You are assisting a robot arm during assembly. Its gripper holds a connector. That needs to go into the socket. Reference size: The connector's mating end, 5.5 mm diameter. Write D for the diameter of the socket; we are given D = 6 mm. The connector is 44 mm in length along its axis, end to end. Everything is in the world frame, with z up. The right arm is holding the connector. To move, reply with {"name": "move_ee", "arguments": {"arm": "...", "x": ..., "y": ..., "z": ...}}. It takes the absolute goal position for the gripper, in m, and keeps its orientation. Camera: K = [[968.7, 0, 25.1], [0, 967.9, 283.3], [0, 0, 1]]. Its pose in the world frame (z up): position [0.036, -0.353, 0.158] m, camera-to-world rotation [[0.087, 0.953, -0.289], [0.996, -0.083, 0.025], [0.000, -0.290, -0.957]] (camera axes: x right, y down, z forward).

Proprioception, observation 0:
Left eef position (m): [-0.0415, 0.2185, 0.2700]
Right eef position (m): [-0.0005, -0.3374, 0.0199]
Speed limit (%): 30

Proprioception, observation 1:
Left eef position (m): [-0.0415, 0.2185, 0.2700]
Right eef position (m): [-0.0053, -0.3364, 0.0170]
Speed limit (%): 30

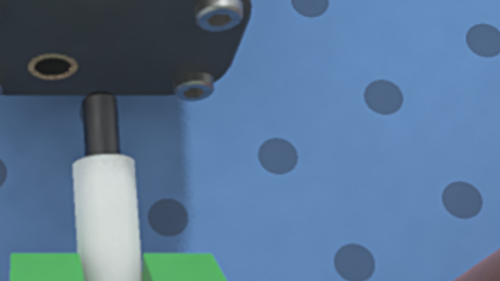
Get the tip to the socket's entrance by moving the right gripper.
{"name": "move_ee", "arguments": {"arm": "right", "x": -0.0122, "y": -0.3429, "z": 0.0147}}

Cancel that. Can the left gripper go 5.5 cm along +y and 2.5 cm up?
{"name": "move_ee", "arguments": {"arm": "left", "x": -0.0415, "y": 0.2735, "z": 0.2950}}
